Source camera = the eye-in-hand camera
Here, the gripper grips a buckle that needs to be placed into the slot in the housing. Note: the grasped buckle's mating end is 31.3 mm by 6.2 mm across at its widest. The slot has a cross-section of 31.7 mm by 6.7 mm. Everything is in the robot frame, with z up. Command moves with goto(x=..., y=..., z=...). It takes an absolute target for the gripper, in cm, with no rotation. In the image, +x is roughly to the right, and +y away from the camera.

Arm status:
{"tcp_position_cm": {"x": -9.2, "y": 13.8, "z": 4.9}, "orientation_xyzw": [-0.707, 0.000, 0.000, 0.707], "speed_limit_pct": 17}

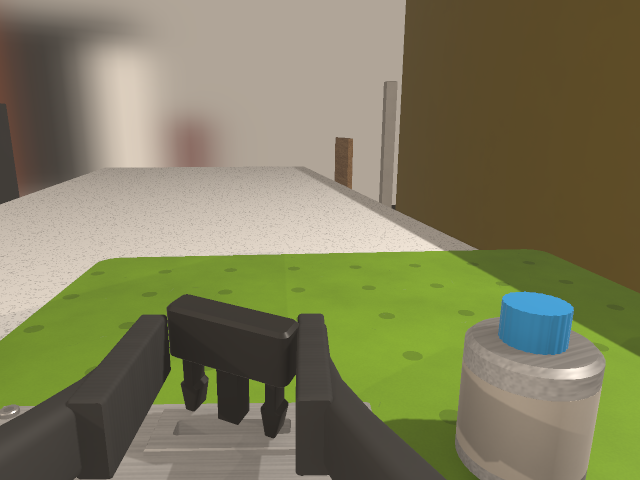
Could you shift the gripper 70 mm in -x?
goto(x=-16.2, y=13.8, z=4.9)
